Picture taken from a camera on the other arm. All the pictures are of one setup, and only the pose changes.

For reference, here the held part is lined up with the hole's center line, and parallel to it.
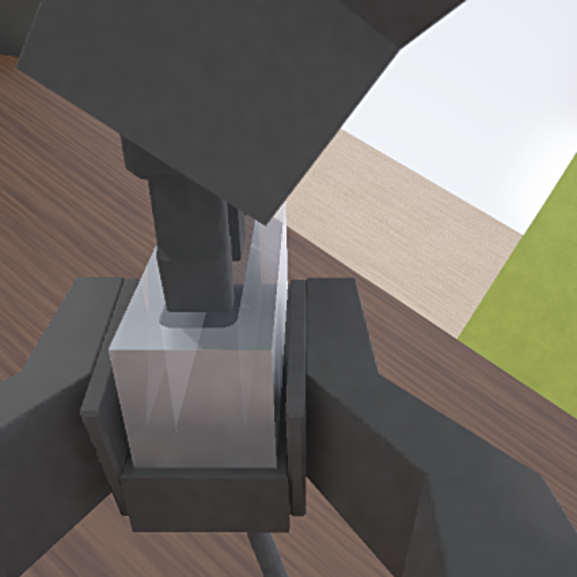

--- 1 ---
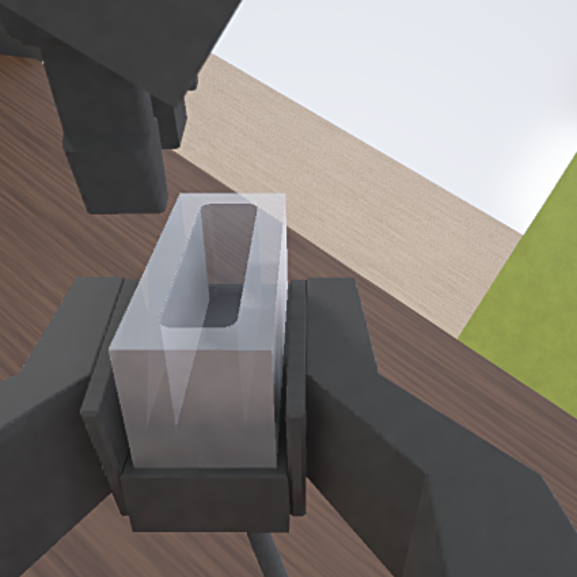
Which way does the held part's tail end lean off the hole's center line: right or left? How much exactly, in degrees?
Left, 2 degrees

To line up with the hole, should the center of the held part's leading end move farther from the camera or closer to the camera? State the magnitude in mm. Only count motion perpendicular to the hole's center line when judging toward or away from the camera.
Farther, 3.7 mm
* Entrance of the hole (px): [216, 254]
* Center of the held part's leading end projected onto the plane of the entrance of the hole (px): [169, 271]

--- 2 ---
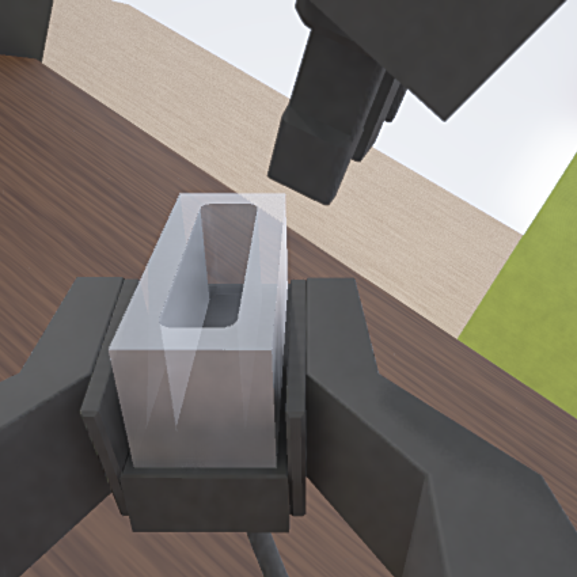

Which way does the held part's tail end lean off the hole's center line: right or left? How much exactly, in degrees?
Right, 17 degrees

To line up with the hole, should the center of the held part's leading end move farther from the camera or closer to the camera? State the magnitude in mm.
Closer, 1.5 mm
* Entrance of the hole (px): [216, 254]
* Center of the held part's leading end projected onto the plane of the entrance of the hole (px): [336, 247]

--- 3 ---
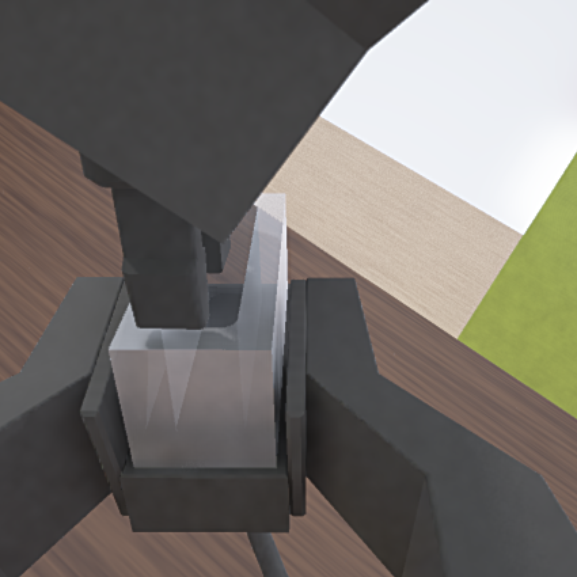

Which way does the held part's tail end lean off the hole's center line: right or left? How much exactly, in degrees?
0 degrees

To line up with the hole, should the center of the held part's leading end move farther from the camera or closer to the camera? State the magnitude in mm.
Farther, 5.0 mm

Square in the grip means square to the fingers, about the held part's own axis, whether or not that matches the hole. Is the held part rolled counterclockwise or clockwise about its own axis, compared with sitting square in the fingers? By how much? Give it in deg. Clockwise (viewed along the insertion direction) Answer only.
0 degrees
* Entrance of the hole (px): [216, 254]
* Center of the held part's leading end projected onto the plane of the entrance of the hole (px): [198, 273]

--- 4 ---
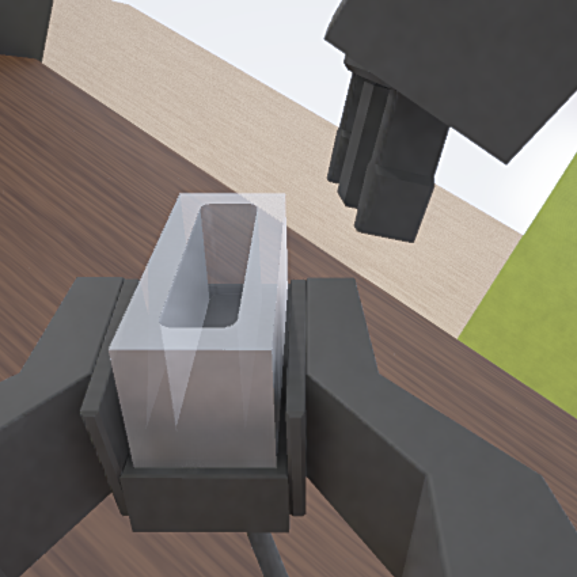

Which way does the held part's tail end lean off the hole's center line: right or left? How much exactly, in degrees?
Right, 13 degrees

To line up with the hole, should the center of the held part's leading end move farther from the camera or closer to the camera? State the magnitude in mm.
Closer, 9.2 mm
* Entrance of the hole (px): [216, 254]
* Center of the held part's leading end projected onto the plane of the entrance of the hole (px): [363, 225]

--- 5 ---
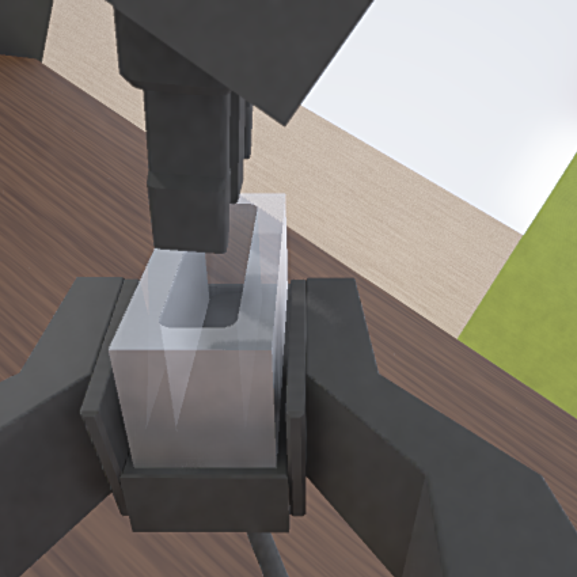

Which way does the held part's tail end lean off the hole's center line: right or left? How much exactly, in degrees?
Right, 4 degrees

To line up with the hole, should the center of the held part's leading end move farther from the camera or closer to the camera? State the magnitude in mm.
Farther, 2.3 mm
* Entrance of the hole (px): [216, 254]
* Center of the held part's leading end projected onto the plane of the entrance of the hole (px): [216, 262]

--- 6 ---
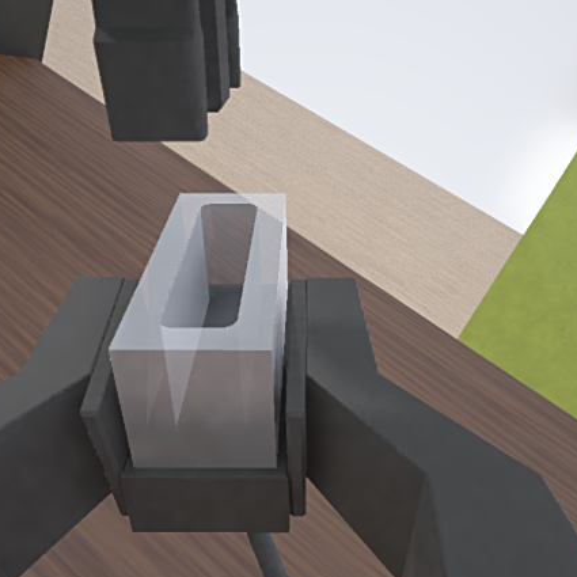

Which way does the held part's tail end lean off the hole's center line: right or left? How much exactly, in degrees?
Right, 1 degree

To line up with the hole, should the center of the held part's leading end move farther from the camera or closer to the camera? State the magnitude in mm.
Farther, 10.4 mm
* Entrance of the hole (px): [216, 254]
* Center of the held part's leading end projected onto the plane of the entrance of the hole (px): [208, 293]

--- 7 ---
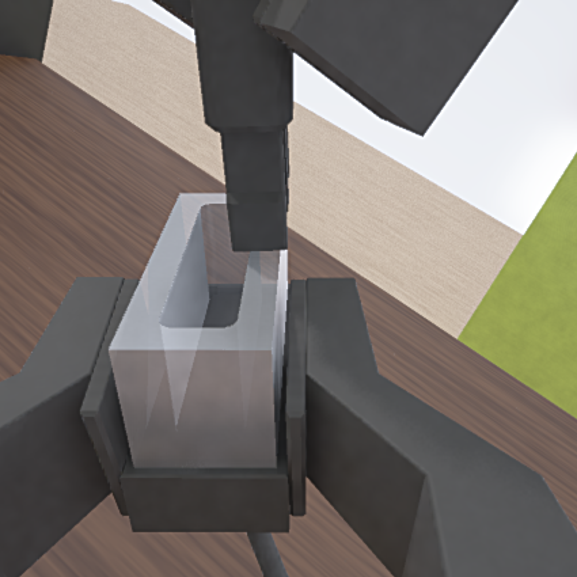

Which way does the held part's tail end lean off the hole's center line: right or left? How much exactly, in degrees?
Left, 1 degree

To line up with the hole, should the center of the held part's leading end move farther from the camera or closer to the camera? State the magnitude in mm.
Closer, 15.0 mm
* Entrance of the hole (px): [216, 254]
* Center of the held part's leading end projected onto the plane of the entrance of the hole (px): [264, 209]
